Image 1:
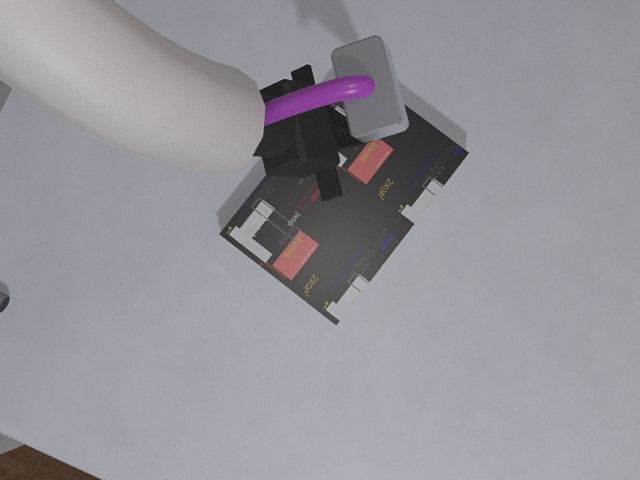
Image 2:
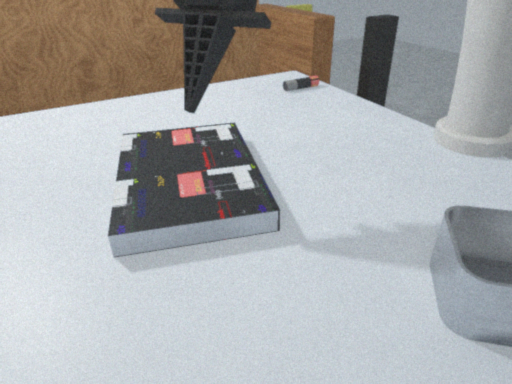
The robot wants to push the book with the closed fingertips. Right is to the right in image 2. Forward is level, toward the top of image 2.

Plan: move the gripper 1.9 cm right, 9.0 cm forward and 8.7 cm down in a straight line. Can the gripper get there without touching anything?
No.
